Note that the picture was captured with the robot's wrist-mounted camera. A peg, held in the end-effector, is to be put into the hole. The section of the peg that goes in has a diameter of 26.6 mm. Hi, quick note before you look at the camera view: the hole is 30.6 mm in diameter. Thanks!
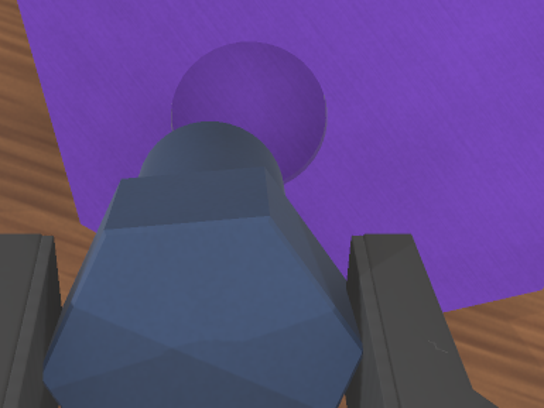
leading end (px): (210, 193)
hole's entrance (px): (249, 117)
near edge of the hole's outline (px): (246, 41)
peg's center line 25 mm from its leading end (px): (206, 261)
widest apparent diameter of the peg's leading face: 147 px
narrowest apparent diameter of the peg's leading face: 143 px
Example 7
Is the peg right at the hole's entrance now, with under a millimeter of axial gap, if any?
no
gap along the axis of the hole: 13.7 mm
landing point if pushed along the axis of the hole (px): (211, 161)
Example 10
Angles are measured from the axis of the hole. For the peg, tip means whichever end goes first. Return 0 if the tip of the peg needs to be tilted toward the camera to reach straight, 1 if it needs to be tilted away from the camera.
0
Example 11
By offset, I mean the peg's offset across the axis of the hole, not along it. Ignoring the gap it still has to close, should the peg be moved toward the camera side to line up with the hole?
Yes
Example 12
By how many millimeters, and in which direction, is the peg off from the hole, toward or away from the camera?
8.7 mm away from the camera
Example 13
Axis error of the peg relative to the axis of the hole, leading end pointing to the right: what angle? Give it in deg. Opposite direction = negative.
1
